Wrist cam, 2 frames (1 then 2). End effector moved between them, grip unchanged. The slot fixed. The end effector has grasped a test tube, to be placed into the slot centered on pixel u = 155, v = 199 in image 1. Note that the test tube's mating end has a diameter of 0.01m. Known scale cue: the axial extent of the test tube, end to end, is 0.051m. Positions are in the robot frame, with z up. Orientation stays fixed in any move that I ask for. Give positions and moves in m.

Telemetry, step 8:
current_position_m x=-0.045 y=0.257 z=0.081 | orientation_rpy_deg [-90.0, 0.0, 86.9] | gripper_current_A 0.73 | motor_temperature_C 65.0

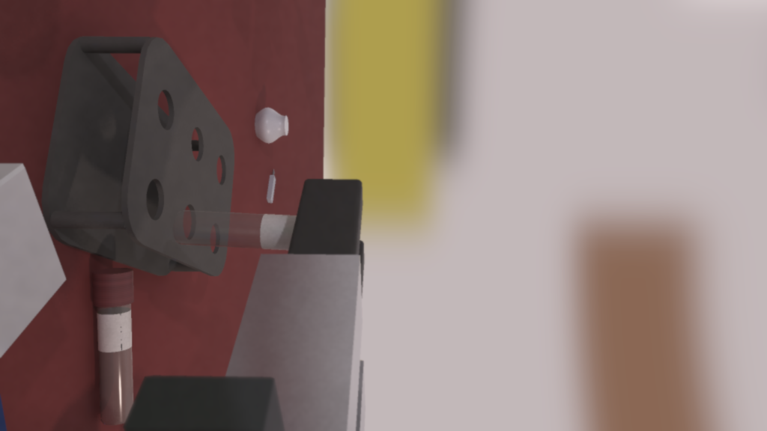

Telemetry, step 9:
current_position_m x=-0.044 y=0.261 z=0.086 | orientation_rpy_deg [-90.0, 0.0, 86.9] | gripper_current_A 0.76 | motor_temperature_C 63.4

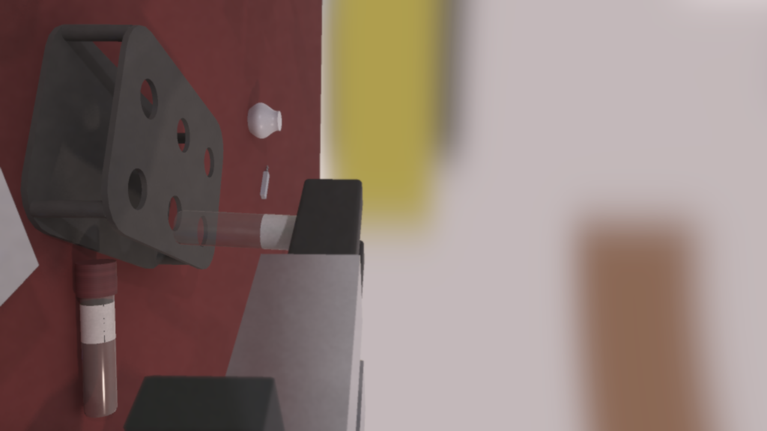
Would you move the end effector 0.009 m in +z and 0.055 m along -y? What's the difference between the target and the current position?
x=0.000 y=-0.055 z=0.009
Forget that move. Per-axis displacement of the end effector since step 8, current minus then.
x=0.001 y=0.004 z=0.005
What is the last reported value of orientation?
[-90.0, 0.0, 86.9]
